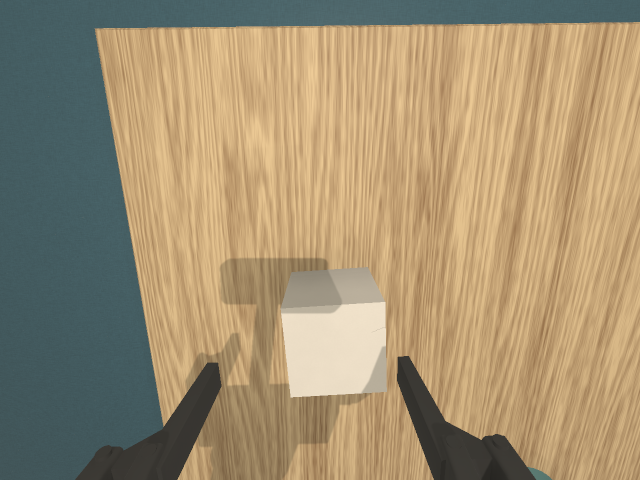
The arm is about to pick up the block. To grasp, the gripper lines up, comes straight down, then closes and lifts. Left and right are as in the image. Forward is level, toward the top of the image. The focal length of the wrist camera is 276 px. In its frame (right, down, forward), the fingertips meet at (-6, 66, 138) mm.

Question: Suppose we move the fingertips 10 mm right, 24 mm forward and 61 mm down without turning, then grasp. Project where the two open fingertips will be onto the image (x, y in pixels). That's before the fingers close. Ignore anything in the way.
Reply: (263, 283) and (390, 278)

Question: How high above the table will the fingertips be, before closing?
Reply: 18 mm

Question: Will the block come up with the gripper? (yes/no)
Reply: yes

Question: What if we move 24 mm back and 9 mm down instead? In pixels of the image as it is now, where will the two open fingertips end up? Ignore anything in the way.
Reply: (229, 401) and (390, 396)

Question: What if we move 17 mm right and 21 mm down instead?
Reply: (262, 349) and (417, 344)

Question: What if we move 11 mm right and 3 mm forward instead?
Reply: (241, 368) and (419, 363)

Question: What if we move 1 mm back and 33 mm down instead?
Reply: (238, 339) and (382, 334)
